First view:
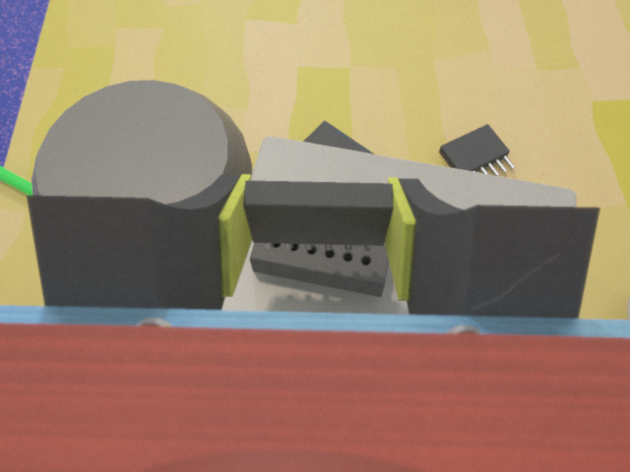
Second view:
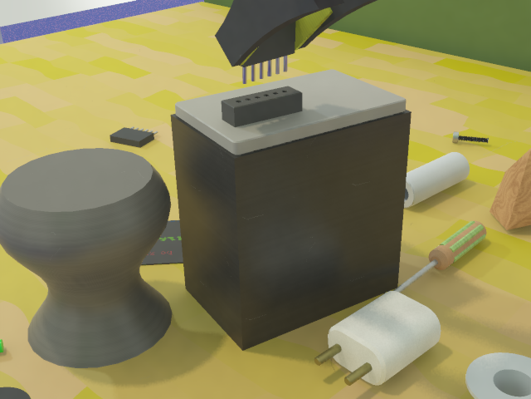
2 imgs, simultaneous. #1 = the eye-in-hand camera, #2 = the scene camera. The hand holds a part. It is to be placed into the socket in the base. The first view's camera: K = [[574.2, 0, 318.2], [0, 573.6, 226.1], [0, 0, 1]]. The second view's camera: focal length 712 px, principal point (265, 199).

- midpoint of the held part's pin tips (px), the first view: (318, 246)
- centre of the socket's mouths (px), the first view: (320, 251)
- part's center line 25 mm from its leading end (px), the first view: (318, 203)
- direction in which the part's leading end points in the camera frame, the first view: [0.00, 0.41, 0.91]
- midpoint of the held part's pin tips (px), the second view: (265, 77)
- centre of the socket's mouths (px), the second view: (262, 96)
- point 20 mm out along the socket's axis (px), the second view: (261, 54)
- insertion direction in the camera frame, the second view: [0.02, 0.89, 0.46]
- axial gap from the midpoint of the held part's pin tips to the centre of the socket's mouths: 10.1 mm
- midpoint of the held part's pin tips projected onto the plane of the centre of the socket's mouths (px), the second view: (265, 97)
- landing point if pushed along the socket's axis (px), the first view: (318, 261)
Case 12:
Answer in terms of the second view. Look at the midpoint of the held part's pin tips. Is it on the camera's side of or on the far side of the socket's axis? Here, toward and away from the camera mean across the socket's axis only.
camera's side
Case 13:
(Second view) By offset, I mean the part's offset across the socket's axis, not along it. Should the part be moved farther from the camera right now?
Yes
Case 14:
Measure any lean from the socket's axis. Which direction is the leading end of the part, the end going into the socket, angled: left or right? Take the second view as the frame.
left
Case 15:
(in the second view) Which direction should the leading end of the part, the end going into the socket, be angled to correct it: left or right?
right
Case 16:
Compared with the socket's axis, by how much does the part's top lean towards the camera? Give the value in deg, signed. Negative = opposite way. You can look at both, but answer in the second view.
2
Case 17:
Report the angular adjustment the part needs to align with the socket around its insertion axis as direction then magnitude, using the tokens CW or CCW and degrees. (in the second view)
CW 11
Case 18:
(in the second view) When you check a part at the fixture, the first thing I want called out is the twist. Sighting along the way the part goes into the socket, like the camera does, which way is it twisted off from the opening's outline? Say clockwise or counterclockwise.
counterclockwise
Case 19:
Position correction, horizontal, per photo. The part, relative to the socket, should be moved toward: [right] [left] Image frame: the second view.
Left
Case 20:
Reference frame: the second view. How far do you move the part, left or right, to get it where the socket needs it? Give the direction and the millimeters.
1.7 mm left
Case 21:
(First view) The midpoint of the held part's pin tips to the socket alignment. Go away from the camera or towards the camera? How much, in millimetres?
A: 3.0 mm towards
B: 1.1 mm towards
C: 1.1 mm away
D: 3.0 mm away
D
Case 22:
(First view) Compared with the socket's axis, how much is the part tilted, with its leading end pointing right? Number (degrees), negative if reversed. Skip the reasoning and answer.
0
